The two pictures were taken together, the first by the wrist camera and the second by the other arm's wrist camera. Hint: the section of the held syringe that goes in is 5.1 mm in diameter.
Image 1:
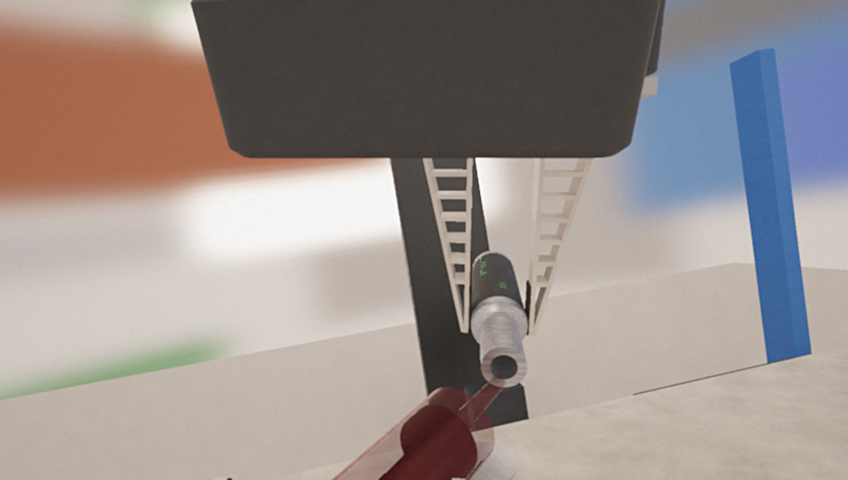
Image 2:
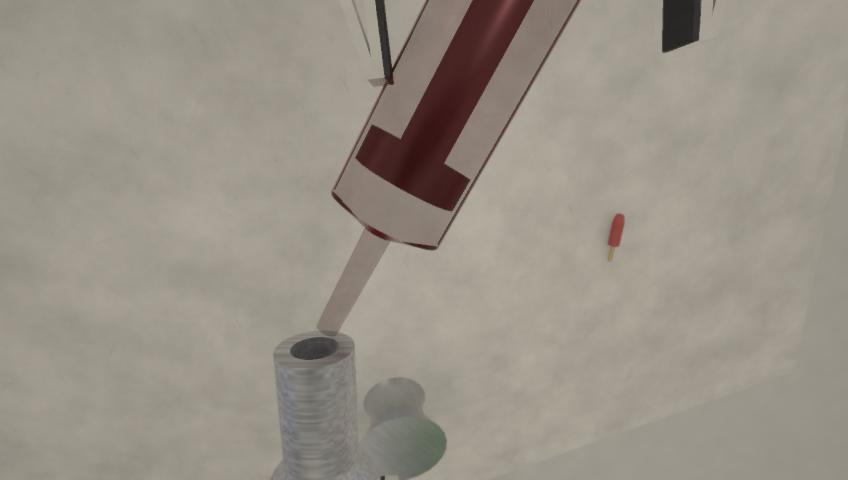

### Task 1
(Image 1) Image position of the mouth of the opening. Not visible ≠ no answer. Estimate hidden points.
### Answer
(503, 367)
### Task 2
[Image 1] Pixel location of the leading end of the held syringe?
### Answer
(499, 381)
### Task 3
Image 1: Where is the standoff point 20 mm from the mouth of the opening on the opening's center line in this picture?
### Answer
(508, 408)
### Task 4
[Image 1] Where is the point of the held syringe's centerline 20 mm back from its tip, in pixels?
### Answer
(466, 416)
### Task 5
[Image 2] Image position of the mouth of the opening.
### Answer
(314, 347)
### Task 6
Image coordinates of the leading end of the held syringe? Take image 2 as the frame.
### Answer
(326, 329)
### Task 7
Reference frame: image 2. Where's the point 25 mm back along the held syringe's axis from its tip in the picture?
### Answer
(388, 214)
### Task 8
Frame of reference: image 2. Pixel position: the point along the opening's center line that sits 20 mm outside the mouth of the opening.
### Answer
(307, 239)
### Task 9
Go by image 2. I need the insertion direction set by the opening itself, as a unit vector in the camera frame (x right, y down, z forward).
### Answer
[0.00, 0.97, 0.24]
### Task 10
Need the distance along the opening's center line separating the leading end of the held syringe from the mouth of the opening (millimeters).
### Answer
1.6
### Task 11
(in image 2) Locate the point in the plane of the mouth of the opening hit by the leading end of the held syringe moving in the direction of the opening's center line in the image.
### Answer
(327, 337)
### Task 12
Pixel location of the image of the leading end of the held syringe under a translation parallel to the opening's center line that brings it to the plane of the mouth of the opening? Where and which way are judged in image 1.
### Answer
(499, 378)
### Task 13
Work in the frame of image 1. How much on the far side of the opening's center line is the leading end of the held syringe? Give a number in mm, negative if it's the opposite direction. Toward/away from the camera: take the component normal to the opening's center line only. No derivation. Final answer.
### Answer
3.9
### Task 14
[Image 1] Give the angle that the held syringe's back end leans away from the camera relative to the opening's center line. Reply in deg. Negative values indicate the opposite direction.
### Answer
-4.7
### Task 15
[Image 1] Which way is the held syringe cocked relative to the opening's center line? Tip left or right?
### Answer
Right
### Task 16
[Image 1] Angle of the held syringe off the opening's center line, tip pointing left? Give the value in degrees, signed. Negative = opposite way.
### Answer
-28.4
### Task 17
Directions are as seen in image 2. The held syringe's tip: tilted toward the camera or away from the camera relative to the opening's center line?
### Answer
Away
